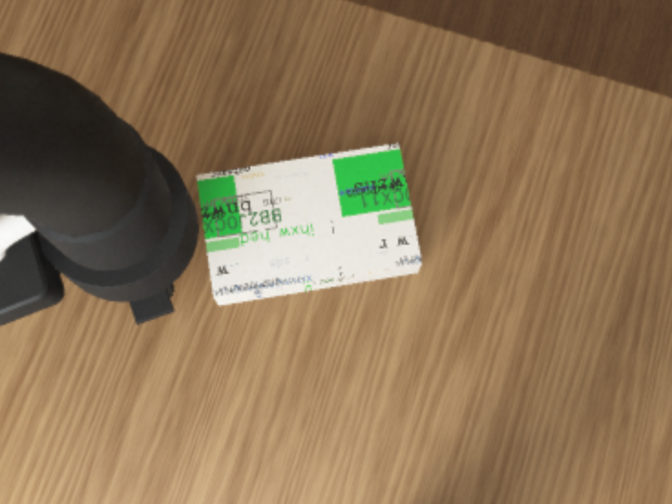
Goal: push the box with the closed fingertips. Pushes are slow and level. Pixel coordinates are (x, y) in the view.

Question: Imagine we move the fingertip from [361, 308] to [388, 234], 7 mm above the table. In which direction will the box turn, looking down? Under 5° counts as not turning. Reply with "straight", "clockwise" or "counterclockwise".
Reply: counterclockwise
